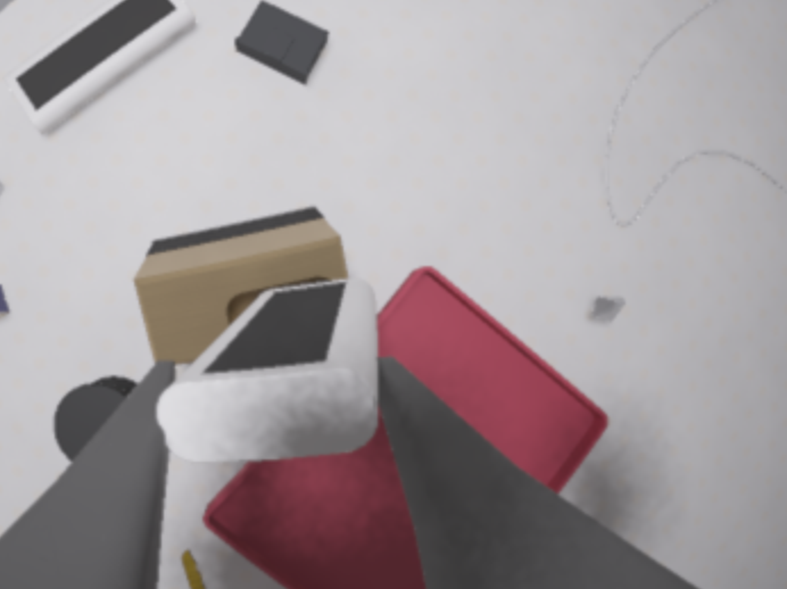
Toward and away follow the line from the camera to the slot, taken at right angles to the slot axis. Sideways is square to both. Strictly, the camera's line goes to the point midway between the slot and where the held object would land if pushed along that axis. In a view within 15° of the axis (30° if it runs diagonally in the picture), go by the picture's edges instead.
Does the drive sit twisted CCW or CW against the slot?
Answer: It sits twisted 2° CW.

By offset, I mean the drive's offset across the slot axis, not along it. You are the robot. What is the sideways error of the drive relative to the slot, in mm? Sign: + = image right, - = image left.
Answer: +10.4 mm

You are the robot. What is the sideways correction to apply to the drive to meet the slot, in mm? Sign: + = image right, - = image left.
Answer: -10.4 mm

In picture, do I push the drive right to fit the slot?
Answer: No

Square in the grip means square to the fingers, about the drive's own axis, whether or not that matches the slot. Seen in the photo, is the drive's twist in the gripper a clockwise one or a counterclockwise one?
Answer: It's a counterclockwise twist.

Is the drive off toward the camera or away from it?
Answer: toward

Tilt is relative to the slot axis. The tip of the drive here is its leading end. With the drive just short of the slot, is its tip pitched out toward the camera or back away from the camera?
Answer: Back away from the camera

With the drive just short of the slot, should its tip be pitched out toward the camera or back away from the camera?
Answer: Out toward the camera

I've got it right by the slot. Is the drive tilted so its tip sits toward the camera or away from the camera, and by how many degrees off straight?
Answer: Tip away from the camera, 10°

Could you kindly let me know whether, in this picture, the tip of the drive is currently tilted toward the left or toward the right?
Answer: The tip is tilted toward the right.

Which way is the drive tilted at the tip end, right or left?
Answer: Right
